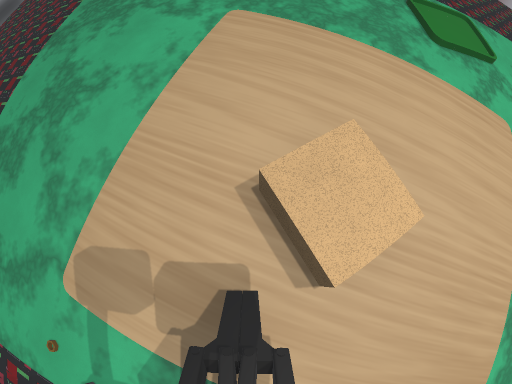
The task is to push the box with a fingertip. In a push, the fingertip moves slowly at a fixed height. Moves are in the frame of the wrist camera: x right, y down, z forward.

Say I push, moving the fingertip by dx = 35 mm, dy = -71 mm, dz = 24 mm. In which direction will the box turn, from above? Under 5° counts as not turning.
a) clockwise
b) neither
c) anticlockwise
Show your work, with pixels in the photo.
The push goes from (242, 298) to (295, 184).
In the photo, it goes mostly up.
The center of mass is at (339, 202). Projected to the push's height, it's at (336, 205).
The push's line passes left of the center of mass.
Pushing up, left of the center of mass, turns it clockwise.
Answer: a

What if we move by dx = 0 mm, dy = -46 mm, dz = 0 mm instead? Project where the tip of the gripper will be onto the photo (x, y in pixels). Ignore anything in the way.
(242, 226)
